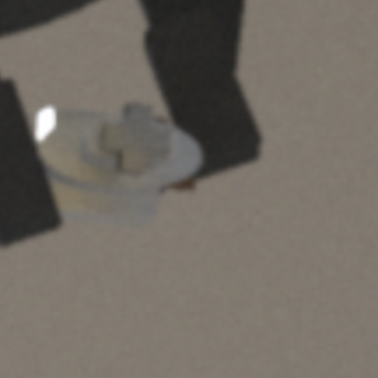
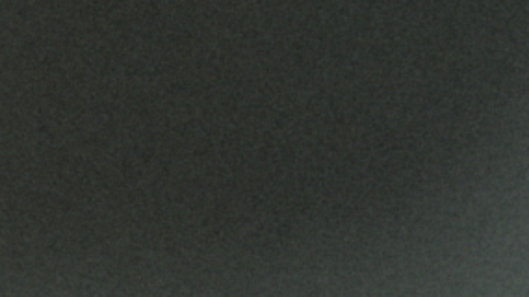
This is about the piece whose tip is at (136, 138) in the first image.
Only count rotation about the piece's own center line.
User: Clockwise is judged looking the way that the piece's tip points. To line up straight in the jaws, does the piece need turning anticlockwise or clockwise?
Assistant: Clockwise

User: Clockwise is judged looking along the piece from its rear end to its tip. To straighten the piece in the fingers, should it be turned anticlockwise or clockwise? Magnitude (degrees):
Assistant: Clockwise, 24°

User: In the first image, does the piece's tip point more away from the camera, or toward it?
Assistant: Toward

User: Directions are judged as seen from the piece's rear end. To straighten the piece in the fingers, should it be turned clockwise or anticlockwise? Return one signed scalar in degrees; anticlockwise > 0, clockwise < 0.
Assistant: -24

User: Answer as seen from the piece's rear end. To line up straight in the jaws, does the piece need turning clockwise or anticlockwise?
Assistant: Clockwise
